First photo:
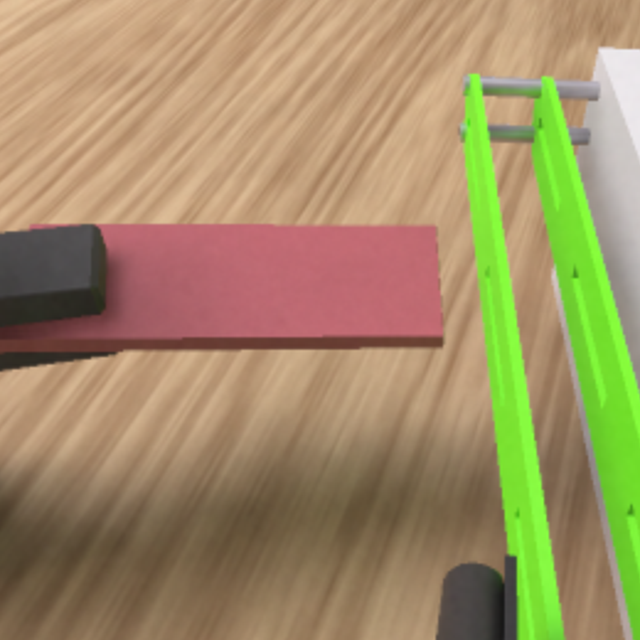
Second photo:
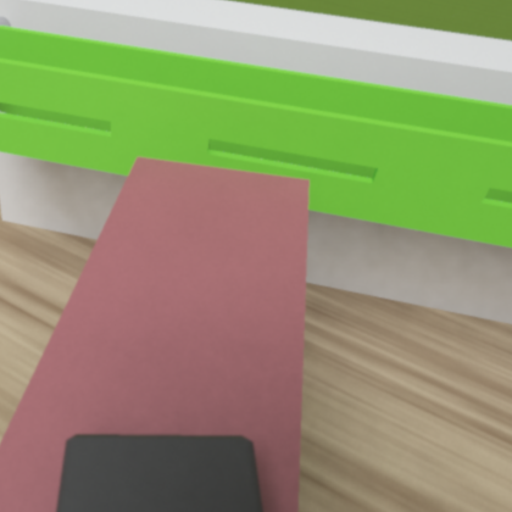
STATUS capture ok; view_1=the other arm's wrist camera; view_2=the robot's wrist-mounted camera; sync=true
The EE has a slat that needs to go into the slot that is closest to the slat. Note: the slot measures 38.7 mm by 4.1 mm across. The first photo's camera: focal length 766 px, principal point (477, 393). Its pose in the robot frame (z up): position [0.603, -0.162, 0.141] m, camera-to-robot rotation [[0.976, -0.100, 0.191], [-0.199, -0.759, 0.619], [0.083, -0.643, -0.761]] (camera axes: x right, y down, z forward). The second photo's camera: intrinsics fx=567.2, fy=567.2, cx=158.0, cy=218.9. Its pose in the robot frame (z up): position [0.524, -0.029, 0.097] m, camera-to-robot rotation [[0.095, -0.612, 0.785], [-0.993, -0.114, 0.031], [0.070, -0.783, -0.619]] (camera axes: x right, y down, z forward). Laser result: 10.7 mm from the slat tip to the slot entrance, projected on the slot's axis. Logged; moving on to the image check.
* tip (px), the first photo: (439, 282)
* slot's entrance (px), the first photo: (494, 331)
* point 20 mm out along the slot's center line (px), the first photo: (397, 330)
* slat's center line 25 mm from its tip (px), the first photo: (323, 282)
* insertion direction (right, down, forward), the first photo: [0.99, 0.00, 0.11]
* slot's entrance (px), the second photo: (290, 160)
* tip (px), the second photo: (220, 173)
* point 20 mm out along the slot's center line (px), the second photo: (286, 210)
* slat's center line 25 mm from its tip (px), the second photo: (202, 246)
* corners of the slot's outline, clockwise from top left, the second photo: (209, 138), (378, 168), (372, 183), (207, 153)
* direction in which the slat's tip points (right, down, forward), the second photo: [0.22, -0.61, 0.76]
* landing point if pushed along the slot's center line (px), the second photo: (226, 149)
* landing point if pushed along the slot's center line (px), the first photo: (488, 283)
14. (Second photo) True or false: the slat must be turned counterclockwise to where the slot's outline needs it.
False
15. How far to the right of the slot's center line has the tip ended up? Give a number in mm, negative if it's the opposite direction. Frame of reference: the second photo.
-14.9
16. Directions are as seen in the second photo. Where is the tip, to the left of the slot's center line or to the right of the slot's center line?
left
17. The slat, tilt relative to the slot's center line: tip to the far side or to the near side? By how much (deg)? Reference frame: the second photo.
1° to the near side
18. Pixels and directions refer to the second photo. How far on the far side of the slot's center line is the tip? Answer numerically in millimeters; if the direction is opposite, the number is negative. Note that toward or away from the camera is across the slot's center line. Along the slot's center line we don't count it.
-0.6
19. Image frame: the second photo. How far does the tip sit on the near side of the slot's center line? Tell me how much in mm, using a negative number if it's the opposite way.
0.6
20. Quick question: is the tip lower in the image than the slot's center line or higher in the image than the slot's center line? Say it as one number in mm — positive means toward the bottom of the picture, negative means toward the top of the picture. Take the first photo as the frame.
-10.3
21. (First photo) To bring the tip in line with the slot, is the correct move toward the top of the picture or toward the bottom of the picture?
down
